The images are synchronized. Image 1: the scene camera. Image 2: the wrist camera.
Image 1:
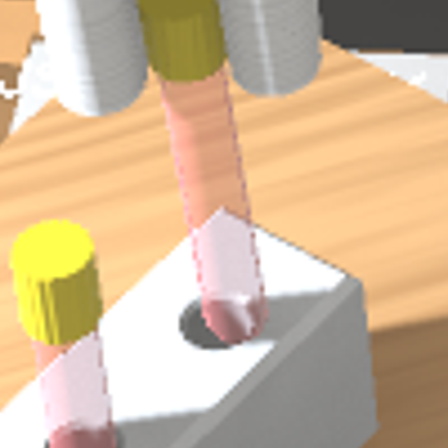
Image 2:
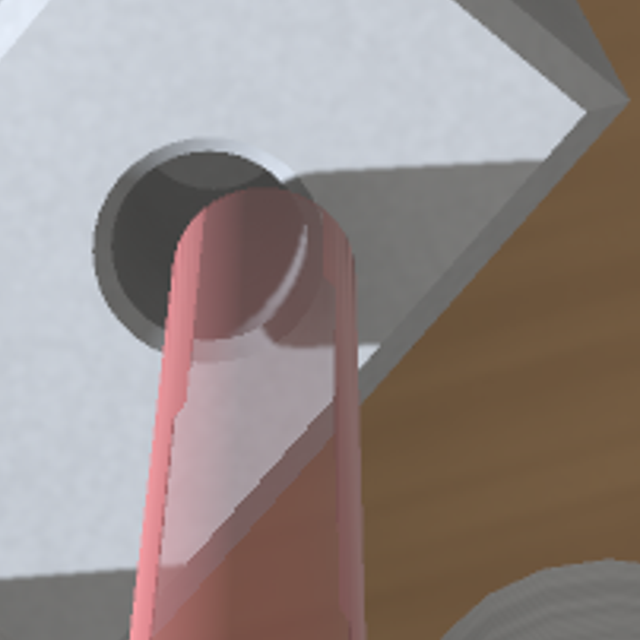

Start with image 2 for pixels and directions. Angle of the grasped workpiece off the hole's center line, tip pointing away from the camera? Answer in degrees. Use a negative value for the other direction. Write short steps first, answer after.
Tip at (264,266)
30 mm back along its center line: (251,552)
If it were straight, that would be at (271,480)
The difference has a component of 72.9 px further from the camera
At about 25.53 px/mm, that's 72.9 / 25.53 = 2.9 mm
Its rear end leans asin(2.9 / 30) = 6° that way, so its tip points nearer to the camera
=> -6
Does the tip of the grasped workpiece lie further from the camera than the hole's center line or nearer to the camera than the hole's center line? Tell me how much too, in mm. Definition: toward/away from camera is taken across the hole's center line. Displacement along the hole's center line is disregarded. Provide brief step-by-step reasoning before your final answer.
Image 2: tip at (264,266), hole at (209,251)
Image 1: tip at (237,320), hole at (218,321)
Let g be the gap along the axis, d the offset away from image 2's camera, and s the offset to the right in image 2
s ≈ 2.5 mm
In image 2 it looks 0.6 mm out along the axis: 0.26 g + 0.97 d - 0.03 s = 0.6
In image 1 it looks -0.3 mm out along the axis: 0.68 g - 0.73 d - 0.07 s = -0.3
Solving: g = 0.4 mm, d = 0.6 mm
=> further, 0.6 mm
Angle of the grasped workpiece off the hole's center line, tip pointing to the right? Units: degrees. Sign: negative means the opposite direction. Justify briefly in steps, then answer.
Tip at (264,266)
30 mm back along its center line: (251,552)
If it were straight, that would be at (271,480)
The difference has a component of 20.4 px to the left
At about 27.06 px/mm, that's 20.4 / 27.06 = 0.8 mm
Its rear end leans asin(0.8 / 30) = 2° that way, so its tip points to the right
=> 2
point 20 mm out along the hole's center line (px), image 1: (205,216)
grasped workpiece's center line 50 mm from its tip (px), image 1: (193,79)
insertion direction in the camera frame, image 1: [-0.01, 0.76, 0.65]
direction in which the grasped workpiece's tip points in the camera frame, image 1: [0.01, 0.69, 0.72]
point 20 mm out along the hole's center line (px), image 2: (205,381)
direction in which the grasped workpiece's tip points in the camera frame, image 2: [0.02, -0.38, 0.93]
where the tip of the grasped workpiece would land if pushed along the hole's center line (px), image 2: (264,263)
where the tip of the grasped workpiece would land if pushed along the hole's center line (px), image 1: (237,322)
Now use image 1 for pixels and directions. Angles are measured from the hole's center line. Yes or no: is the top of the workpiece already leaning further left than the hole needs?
yes
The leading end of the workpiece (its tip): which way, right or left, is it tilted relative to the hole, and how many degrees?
Right, 2°
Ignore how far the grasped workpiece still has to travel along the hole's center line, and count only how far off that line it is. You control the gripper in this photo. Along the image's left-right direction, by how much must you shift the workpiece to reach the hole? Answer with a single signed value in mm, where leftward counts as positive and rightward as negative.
+2.5 mm
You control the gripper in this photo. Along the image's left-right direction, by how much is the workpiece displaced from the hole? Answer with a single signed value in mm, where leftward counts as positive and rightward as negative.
-2.5 mm
